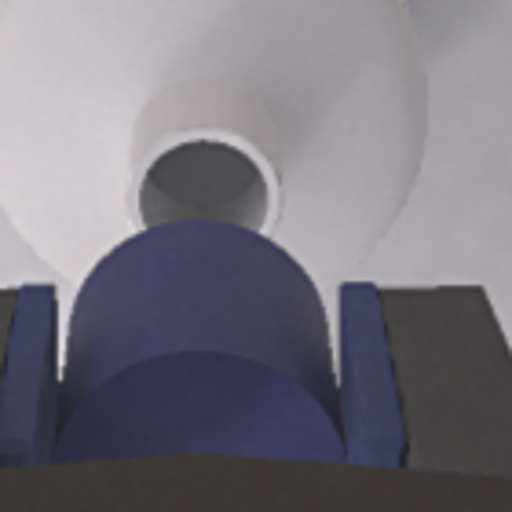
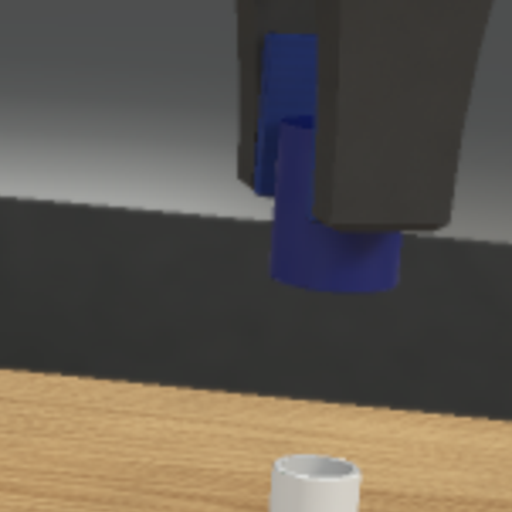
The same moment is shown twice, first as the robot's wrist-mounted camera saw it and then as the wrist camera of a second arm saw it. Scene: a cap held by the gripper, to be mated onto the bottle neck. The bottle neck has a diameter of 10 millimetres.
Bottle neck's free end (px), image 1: (203, 201)
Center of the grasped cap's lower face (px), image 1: (198, 339)
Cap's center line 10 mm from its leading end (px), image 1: (198, 421)
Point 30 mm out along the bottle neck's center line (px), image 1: (207, 410)
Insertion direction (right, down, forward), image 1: [0.03, -0.30, 0.95]
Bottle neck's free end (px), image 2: (317, 466)
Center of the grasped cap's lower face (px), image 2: (333, 280)
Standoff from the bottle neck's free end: 21 mm
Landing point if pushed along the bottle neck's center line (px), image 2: (317, 467)
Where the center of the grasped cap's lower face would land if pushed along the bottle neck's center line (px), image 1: (197, 199)
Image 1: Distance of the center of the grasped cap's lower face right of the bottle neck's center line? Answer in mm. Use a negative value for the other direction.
0
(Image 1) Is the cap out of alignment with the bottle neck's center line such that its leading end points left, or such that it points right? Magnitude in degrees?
0°
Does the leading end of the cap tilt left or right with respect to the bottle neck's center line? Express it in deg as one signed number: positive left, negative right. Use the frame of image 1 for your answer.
0
